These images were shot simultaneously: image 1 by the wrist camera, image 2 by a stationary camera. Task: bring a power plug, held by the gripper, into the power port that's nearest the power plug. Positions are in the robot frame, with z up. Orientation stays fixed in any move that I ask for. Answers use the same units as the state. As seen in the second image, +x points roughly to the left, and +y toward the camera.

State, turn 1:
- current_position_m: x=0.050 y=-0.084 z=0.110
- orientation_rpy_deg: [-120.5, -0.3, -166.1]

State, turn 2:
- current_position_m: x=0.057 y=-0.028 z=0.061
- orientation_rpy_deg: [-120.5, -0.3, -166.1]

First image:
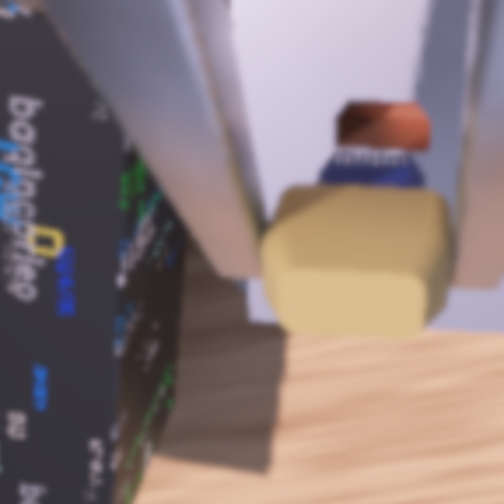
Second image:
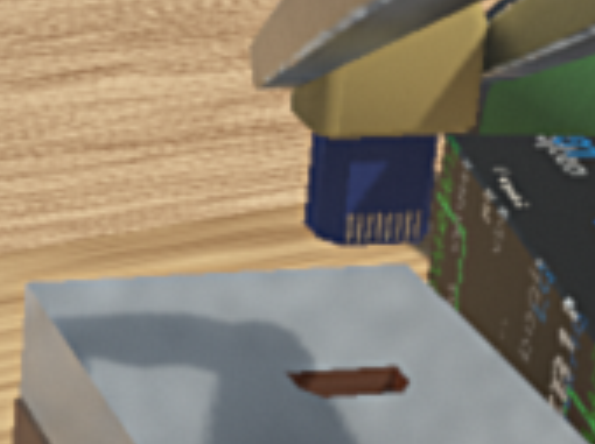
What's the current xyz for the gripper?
x=0.057 y=-0.028 z=0.061

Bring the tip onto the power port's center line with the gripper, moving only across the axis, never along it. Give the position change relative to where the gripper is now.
x=0.000 y=0.000 z=0.000

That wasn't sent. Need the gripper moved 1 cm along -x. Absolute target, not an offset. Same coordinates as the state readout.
x=0.047 y=-0.028 z=0.061
